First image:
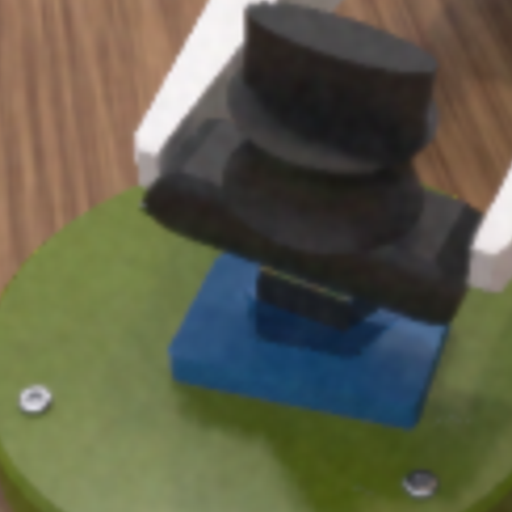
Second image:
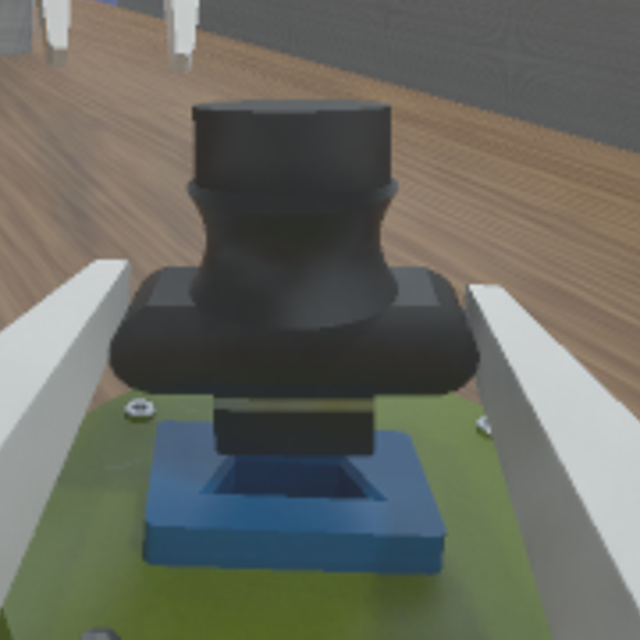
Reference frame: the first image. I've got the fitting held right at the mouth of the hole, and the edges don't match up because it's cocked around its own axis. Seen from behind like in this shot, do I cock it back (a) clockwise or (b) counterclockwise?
b

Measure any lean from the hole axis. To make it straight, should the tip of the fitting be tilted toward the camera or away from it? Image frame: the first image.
The tip should be tilted 2° toward the camera.

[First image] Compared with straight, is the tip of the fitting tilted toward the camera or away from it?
The tip is tilted 2° away from the camera.

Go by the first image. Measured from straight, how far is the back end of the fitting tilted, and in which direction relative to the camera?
2°, toward the camera

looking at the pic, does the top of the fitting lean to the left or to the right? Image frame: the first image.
right

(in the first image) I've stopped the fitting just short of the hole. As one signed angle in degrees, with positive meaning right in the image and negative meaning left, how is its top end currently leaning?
6°
